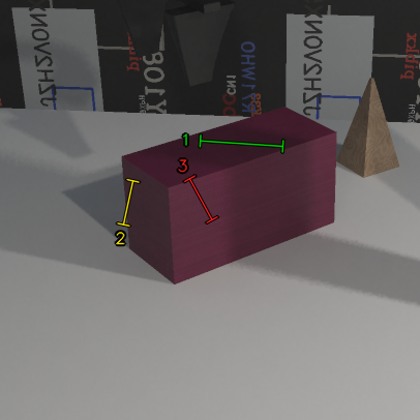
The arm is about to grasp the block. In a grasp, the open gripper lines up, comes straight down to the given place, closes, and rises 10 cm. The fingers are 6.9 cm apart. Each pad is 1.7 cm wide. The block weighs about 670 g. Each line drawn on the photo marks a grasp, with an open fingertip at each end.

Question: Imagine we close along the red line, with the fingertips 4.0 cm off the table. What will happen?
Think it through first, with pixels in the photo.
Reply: Open fingertips: [189, 178] and [212, 219]
Way in: a finger hits the block at [201, 173].
Answer: A finger hits the block on the way in.
